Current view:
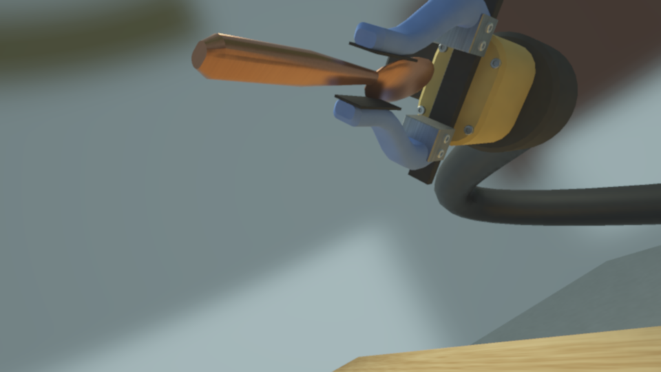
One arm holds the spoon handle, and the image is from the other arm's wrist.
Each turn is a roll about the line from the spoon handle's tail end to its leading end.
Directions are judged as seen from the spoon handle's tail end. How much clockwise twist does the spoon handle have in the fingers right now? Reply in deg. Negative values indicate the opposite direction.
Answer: -32

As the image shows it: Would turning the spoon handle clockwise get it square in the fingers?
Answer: No
